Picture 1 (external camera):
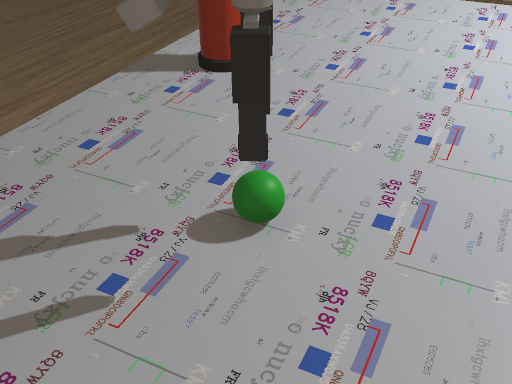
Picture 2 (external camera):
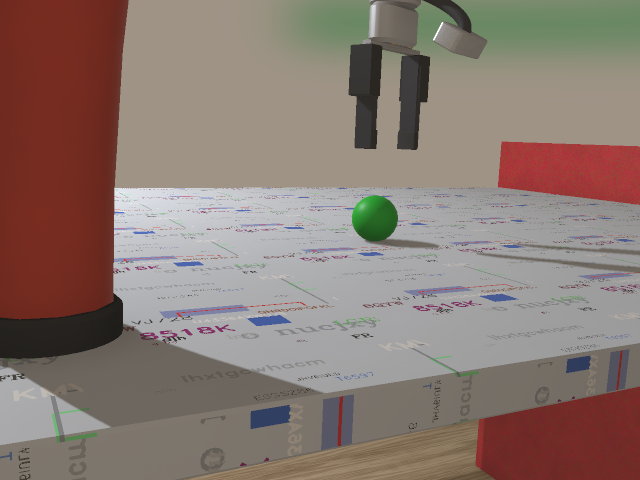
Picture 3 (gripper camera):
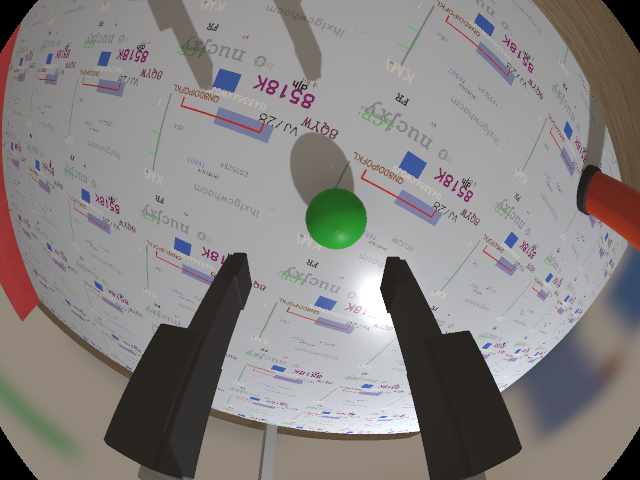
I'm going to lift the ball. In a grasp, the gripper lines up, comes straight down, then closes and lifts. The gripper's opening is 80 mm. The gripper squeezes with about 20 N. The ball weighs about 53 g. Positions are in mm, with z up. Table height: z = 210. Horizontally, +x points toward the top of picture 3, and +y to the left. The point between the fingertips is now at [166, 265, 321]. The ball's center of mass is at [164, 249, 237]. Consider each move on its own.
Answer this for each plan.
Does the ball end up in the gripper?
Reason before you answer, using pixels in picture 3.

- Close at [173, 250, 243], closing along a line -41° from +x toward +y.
Open fingertips: [305, 242] and [367, 178]
Their height above the table: 33 mm
Way in: clear.
The fingers overlap it by 22 mm from their tips.
Width at the pads: 53 mm
Once gripped, the pads press on it about 10° from head-on.
Weight: about 53 g
Center of mass: [336, 218], 7 mm horizontally from the middle of where it's gripped
The pads can hold that.
Answer: Yes.

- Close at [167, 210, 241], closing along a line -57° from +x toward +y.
Open fingertips: [341, 238] and [417, 196]
Their height above the table: 31 mm
Way in: a finger hits the ball at [335, 241].
Answer: No.

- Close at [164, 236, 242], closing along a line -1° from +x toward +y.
Open fingertips: [347, 259] and [353, 177]
Their height above the table: 32 mm
Way in: clear.
The fingers overlap it by 23 mm from their tips.
Width at the pads: 53 mm
Once gripped, the pads press on it about 15° from head-on.
Weight: about 53 g
Center of mass: [336, 218], 13 mm horizontally from the middle of where it's gripped
The pads can hold that.
Answer: Yes.
